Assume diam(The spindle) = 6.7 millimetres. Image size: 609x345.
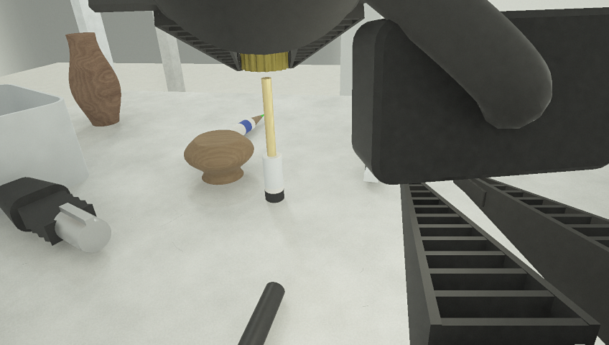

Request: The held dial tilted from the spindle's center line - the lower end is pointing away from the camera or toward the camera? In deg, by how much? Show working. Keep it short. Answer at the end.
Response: If it were straight, the held dial would be seen about 79° from end-on
It's seen about 81° from end-on
Its back end leans 81 - 79 = 2° away from the camera, so its lower end points toward the camera
Answer: Toward, 2 deg

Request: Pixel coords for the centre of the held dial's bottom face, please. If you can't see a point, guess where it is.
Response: (264, 67)

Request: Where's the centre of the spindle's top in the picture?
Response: (266, 78)

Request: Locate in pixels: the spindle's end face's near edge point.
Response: (266, 79)

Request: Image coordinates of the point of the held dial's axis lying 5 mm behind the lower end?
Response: (264, 60)

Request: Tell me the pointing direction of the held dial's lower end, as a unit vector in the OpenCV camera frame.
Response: [0.01, 0.90, 0.44]

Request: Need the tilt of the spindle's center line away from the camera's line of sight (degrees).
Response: 78 deg

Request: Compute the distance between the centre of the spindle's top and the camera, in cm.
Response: 24.8 cm

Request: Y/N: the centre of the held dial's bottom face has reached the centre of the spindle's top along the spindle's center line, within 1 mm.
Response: No

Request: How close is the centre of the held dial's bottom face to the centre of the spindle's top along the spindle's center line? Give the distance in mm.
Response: 6.2 mm

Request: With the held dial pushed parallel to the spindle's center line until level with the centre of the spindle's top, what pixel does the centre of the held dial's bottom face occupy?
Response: (265, 77)

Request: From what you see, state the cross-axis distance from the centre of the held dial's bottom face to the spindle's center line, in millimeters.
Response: 1.8 mm
